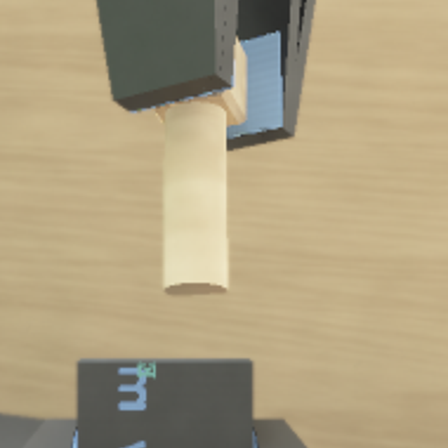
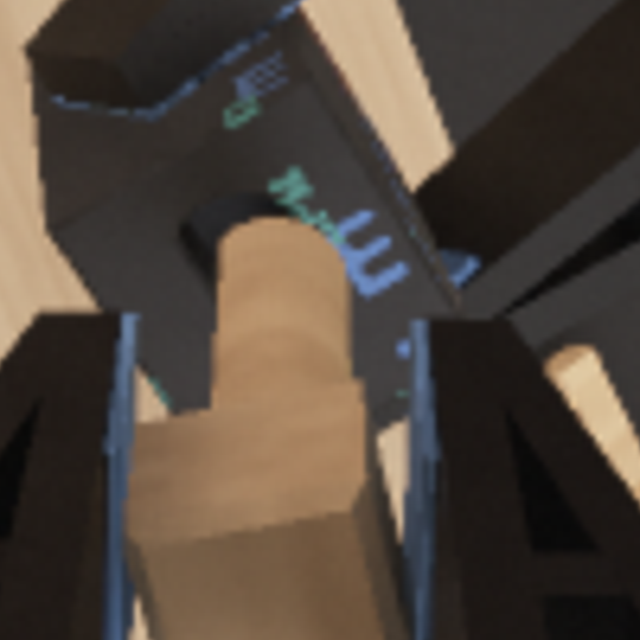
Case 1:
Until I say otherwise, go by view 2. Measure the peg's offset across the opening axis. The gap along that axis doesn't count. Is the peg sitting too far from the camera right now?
No
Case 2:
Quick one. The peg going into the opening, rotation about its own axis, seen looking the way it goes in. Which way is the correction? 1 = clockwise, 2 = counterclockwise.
2
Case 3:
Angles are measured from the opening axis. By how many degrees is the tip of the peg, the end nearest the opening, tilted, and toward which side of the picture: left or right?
7.6° to the right
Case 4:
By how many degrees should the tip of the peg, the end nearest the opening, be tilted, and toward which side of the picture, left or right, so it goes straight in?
7.6° to the left
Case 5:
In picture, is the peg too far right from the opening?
Yes
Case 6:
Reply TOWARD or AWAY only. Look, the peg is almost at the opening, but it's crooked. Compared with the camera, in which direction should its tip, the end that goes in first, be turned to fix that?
AWAY
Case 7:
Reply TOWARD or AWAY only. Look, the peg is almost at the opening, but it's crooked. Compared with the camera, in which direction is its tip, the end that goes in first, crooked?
TOWARD
